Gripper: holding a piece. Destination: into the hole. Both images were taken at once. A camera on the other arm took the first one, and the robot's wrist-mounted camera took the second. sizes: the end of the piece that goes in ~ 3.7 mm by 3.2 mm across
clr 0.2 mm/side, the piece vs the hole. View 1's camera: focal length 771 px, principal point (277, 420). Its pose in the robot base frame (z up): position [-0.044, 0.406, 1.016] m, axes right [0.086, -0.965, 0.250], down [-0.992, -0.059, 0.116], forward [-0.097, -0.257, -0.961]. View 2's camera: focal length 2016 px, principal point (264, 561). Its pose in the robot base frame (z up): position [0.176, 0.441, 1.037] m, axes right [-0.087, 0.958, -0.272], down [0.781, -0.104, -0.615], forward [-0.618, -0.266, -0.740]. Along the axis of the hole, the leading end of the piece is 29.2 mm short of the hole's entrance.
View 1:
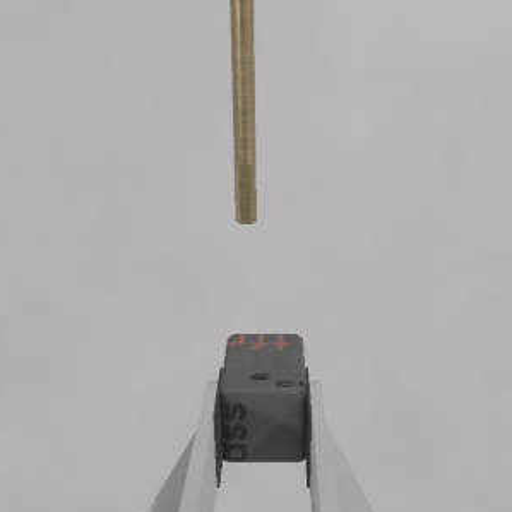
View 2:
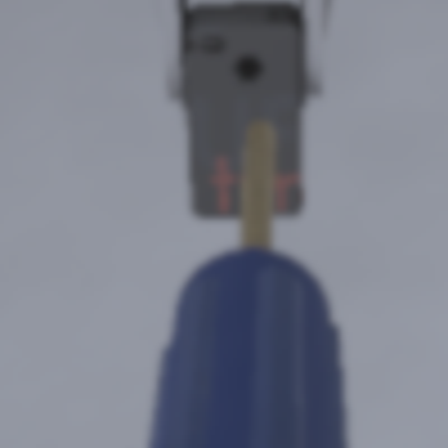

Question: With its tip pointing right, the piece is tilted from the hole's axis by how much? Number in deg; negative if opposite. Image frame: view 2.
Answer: 0
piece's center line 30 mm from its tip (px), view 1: (242, 29)
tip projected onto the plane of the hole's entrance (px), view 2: (263, 70)
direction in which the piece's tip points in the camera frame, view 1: [0.00, 0.88, 0.48]
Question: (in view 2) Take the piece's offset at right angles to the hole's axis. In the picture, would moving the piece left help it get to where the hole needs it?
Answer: Yes
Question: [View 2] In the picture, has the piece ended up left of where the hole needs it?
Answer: No
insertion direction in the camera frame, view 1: [0.00, 0.88, 0.48]
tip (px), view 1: (246, 222)
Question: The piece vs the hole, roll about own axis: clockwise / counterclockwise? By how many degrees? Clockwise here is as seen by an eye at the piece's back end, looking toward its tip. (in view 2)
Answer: Unclear from this view: somewhere between 24° clockwise and 16° counterclockwise. I'd look again from closer, or from another side.
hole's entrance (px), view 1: (259, 375)
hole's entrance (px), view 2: (249, 70)
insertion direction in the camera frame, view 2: [0.01, -0.48, 0.88]
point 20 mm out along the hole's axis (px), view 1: (257, 274)
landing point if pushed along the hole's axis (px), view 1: (249, 375)
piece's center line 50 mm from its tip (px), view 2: (255, 272)
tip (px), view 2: (260, 132)
